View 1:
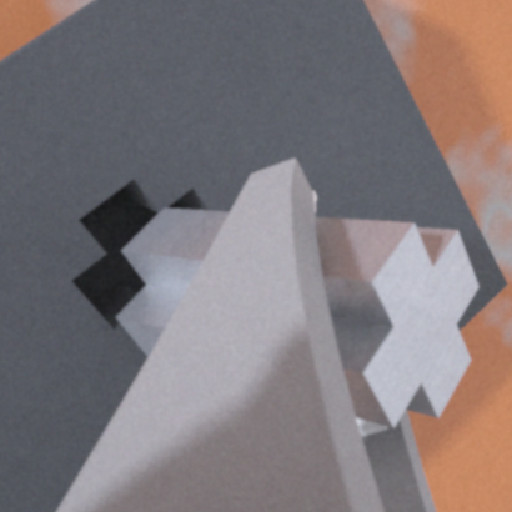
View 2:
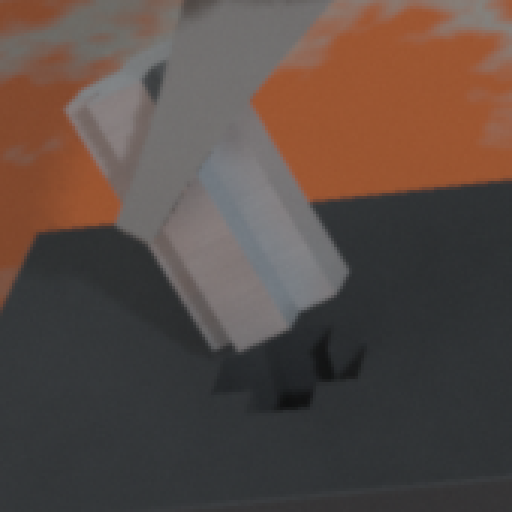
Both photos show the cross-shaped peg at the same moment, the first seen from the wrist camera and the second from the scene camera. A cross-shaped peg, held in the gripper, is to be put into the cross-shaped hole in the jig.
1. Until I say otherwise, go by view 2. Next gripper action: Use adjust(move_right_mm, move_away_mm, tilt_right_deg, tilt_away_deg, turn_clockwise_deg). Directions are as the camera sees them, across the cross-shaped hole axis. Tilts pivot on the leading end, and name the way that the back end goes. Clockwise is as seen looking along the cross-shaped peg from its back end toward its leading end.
adjust(-1.2, -3.8, 15, -15, 0)
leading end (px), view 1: (183, 285)
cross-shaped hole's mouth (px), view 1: (153, 258)
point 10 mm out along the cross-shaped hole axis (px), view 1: (170, 268)
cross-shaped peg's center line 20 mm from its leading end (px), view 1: (269, 299)
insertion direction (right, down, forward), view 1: [-0.50, -0.20, 0.84]
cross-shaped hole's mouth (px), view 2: (290, 368)
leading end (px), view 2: (281, 311)
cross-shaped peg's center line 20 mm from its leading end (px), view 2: (221, 210)
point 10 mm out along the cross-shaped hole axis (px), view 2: (276, 318)
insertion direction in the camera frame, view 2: [0.17, 0.82, 0.55]
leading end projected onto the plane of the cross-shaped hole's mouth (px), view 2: (294, 355)
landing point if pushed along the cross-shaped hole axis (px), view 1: (167, 275)
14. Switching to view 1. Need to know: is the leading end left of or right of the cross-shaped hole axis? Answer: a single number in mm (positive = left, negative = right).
-2
